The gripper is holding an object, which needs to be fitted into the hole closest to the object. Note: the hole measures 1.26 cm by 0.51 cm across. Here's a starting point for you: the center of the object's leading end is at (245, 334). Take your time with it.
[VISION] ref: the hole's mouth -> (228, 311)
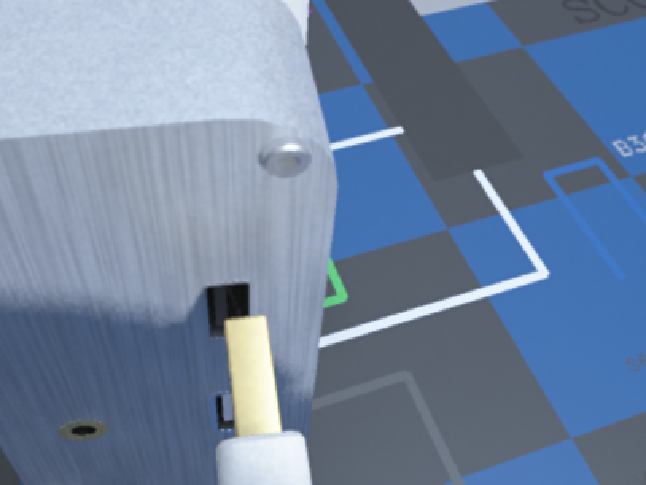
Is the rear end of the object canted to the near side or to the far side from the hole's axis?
far side
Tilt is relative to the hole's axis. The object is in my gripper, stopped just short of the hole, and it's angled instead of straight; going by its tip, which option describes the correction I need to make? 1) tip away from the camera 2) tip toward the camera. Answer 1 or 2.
1
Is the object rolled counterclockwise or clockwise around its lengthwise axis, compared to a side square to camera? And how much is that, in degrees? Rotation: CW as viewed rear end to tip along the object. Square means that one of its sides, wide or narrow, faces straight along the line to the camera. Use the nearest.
clockwise, 2°
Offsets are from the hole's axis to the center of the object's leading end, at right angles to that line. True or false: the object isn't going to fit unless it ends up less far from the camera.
False
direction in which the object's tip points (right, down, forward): [-0.13, -0.83, 0.55]
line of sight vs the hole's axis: 61°
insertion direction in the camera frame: [-0.12, -0.71, 0.69]
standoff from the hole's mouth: 5.2 mm
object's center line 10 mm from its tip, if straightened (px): (256, 422)
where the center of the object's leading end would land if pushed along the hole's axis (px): (240, 293)
